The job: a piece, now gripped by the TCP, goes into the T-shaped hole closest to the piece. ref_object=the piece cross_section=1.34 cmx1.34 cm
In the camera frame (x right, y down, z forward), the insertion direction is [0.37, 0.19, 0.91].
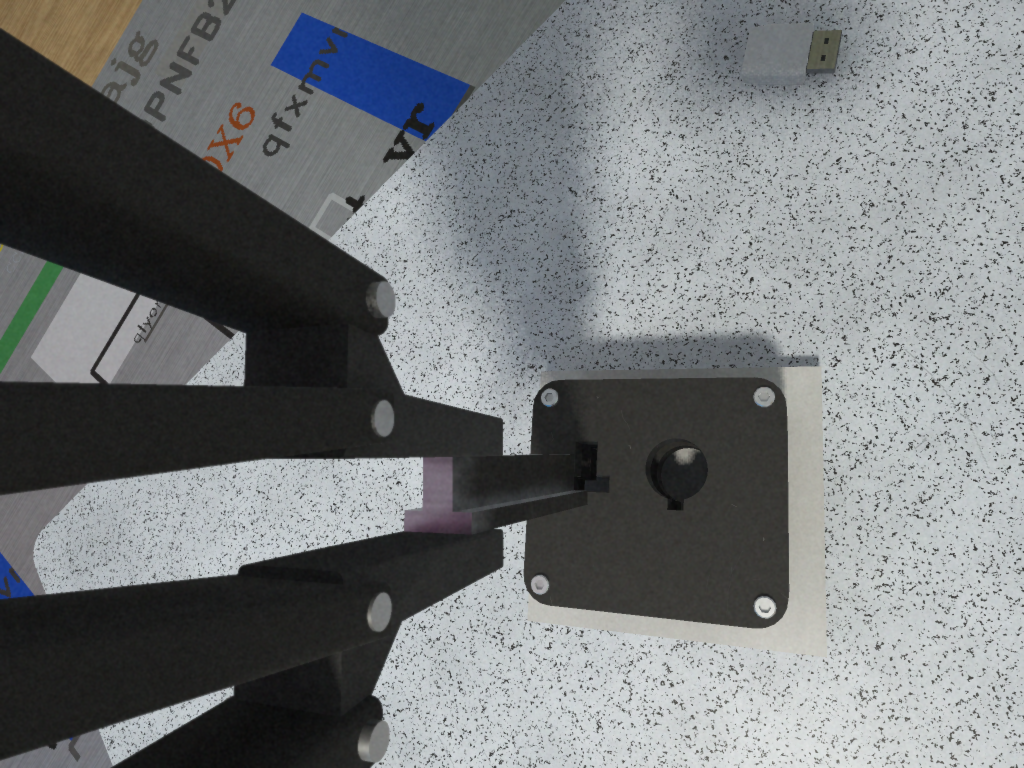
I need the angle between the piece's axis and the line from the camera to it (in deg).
18
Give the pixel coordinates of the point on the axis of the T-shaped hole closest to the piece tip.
(575, 462)
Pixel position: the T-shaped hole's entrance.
(585, 465)
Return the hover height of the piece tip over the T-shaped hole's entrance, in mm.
10
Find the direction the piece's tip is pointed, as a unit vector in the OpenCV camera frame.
[0.38, 0.09, 0.92]
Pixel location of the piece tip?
(563, 479)
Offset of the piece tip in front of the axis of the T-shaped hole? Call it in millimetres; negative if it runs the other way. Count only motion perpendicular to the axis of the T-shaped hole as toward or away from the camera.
-2
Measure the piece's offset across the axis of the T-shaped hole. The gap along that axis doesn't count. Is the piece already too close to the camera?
No
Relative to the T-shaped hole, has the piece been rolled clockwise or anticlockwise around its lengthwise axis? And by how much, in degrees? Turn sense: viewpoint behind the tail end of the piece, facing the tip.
1° anticlockwise
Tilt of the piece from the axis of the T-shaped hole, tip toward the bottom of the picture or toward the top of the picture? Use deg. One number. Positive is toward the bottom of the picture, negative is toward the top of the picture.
-6
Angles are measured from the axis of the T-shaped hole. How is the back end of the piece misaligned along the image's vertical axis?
Tilted down
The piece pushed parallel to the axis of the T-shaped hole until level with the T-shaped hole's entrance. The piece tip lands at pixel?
(573, 481)
